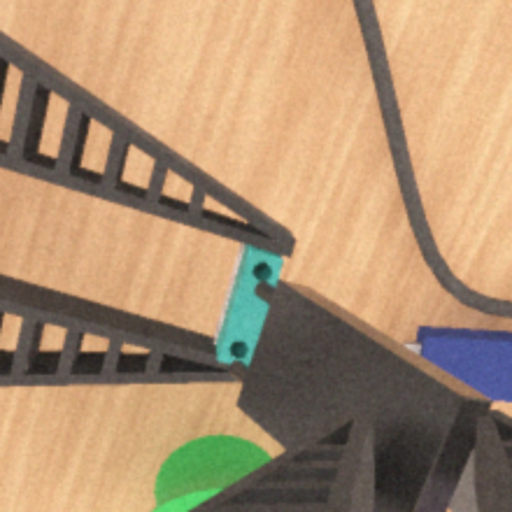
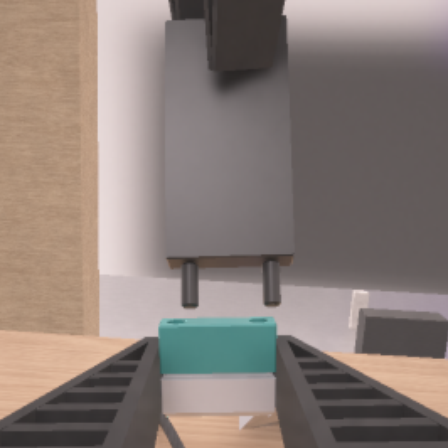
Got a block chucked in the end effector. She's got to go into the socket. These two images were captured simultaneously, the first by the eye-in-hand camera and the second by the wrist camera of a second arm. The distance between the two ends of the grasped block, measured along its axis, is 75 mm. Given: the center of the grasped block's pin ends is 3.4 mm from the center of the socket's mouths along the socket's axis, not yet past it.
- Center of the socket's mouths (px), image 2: [217, 320]
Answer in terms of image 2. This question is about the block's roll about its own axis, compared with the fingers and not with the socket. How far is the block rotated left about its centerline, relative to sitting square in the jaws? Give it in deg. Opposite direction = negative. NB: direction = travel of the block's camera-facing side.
29
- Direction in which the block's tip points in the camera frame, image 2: [0.01, 0.99, -0.15]
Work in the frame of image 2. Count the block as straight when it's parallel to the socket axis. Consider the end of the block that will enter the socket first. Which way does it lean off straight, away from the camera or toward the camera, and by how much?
Toward the camera, 25°
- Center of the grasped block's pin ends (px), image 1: [247, 328]
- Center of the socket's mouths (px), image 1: [250, 311]
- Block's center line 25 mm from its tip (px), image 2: [229, 209]
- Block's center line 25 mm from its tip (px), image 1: [302, 369]
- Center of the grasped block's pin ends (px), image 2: [230, 306]
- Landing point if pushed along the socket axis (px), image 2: [231, 320]
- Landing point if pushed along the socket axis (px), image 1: [246, 324]
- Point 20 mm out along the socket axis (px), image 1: [257, 334]
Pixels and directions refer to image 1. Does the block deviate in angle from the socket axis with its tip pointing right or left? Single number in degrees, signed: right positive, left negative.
-21
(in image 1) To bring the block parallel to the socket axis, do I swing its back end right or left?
Left
